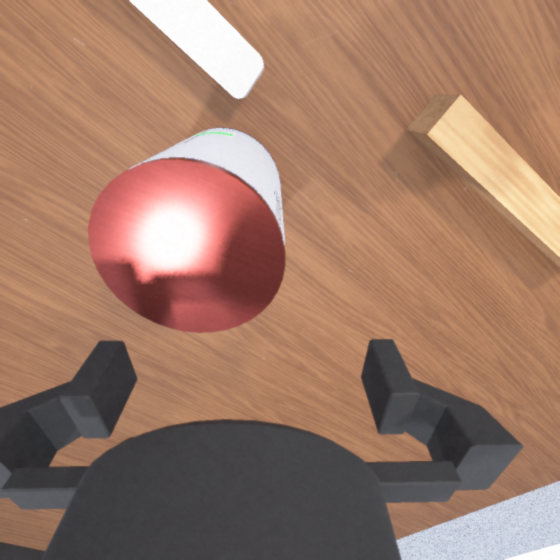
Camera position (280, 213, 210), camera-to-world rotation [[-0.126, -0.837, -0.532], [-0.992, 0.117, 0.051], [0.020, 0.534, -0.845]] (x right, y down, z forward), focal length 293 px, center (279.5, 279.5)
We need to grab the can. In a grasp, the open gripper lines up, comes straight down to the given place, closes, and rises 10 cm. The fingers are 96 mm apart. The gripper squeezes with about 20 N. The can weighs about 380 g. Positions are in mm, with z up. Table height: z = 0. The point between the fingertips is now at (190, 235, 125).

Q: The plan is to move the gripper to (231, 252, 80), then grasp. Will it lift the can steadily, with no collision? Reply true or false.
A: true
